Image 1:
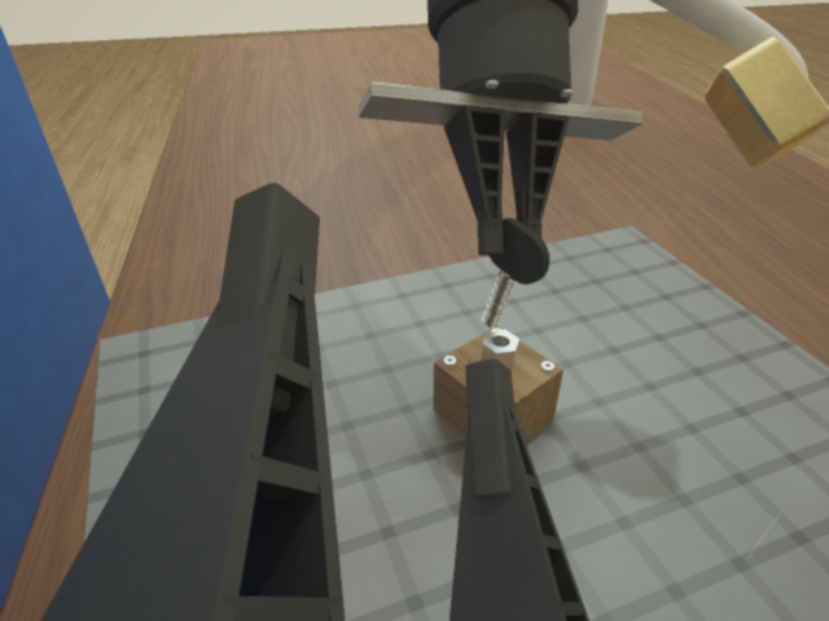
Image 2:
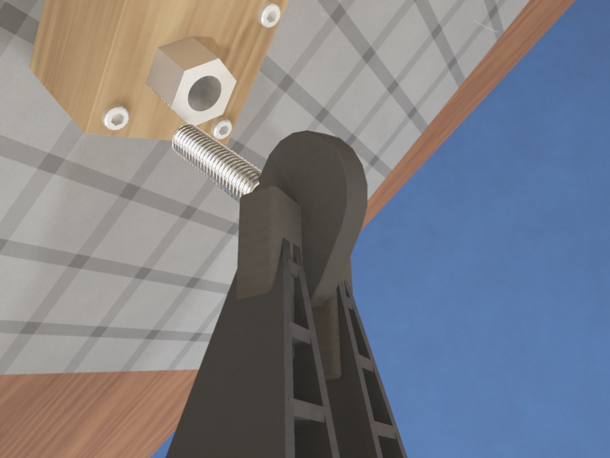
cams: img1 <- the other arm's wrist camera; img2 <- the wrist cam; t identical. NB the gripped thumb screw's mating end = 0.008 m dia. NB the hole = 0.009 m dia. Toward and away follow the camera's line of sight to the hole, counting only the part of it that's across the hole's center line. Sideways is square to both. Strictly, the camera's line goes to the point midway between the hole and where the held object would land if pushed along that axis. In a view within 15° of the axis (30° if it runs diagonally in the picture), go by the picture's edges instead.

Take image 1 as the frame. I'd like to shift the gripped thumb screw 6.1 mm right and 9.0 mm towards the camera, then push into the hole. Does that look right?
No. Swing the gripped thumb screw's rear end 12° left, pivoting on its leading end. Then make that move, and push it straight in.
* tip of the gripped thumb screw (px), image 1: [489, 323]
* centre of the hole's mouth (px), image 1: [500, 341]
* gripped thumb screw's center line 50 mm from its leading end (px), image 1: [522, 236]
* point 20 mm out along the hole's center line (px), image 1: [504, 307]
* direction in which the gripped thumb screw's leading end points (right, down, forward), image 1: [-0.20, 0.75, 0.63]
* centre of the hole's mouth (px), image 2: [204, 93]
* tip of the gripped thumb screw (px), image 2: [186, 139]
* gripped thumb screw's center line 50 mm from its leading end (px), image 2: [326, 242]
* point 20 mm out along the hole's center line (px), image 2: [256, 139]
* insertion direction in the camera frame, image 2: [-0.64, -0.60, 0.49]
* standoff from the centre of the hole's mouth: 3.1 mm
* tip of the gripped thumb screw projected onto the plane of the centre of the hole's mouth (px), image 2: [179, 132]
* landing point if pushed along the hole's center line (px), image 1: [489, 328]
